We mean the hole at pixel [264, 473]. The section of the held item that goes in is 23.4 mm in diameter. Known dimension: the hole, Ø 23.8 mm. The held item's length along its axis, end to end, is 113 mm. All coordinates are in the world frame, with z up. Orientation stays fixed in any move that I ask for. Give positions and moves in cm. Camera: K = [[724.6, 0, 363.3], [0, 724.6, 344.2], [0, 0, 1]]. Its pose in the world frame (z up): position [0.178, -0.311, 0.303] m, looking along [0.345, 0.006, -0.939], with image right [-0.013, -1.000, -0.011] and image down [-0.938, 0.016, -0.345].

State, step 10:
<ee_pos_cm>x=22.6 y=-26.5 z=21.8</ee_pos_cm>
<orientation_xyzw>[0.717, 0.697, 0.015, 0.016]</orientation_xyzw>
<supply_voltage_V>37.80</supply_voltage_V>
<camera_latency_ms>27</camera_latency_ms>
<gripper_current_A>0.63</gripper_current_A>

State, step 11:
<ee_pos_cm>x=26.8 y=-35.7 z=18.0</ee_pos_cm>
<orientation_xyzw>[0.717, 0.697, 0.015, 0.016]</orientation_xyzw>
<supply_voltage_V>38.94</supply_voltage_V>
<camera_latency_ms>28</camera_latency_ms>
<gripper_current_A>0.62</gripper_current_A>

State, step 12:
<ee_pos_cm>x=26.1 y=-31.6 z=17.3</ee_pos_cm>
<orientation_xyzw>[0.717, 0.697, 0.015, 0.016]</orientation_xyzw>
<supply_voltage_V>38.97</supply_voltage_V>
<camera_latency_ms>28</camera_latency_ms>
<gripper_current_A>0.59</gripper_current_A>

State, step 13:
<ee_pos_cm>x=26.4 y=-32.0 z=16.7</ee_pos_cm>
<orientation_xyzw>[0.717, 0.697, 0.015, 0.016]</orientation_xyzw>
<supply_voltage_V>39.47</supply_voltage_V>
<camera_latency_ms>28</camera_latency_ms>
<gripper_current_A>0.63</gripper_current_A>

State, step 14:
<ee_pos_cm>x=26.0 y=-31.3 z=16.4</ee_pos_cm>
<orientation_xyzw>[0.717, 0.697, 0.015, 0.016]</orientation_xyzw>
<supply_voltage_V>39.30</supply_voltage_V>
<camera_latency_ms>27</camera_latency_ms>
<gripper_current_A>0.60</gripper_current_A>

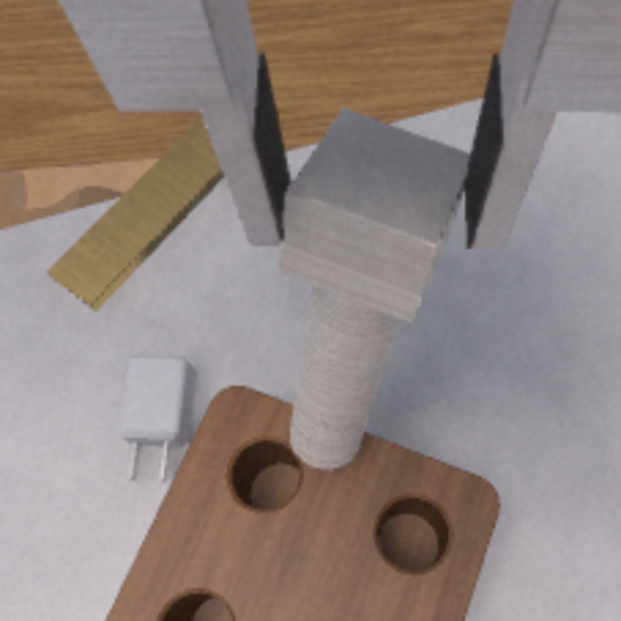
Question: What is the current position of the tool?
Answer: x=26.0 y=-31.3 z=16.4
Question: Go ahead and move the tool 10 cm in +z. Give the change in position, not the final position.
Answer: x=0.0 y=0.0 z=10.0
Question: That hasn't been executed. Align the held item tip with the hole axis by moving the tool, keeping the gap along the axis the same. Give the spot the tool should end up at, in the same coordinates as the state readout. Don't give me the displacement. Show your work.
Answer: Now at x=26.0 y=-31.3 z=16.4
Move by x=-0.9 y=2.1 z=0.0
x: 26.0 - 0.9 = 25.1
y: -31.3 + 2.1 = -29.2
z: 16.4 + 0.0 = 16.4
=> x=25.1 y=-29.2 z=16.4
